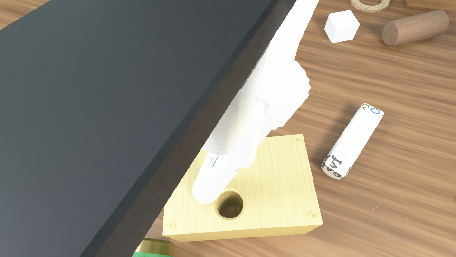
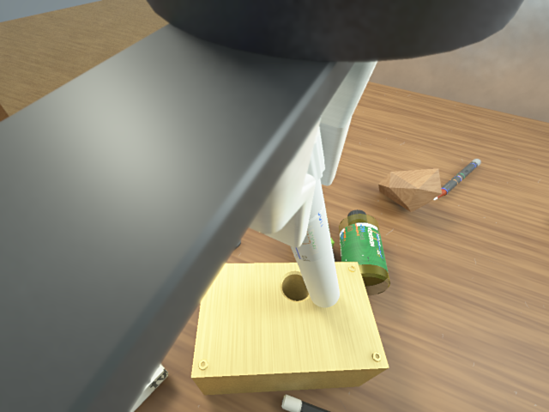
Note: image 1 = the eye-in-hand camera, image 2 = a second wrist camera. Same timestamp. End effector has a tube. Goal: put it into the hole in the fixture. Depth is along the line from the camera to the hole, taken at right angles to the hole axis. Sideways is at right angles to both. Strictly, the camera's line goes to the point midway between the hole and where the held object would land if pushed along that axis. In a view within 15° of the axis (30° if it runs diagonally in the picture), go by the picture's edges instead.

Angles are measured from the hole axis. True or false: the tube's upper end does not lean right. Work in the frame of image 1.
false

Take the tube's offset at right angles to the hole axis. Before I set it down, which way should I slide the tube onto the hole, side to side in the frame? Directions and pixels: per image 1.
Right

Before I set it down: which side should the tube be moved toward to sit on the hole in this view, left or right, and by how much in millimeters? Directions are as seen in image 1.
Right, 16.4 millimeters

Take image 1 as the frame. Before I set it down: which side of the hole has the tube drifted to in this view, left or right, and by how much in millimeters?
Left, 16.4 millimeters

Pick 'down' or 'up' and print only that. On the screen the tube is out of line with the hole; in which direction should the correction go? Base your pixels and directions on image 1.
down

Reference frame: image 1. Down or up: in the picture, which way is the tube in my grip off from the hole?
up

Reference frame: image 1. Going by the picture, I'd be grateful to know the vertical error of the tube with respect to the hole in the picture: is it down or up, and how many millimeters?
Up, 7.6 mm

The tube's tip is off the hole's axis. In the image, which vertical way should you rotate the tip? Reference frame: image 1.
Up

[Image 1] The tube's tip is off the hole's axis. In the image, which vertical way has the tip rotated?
Down
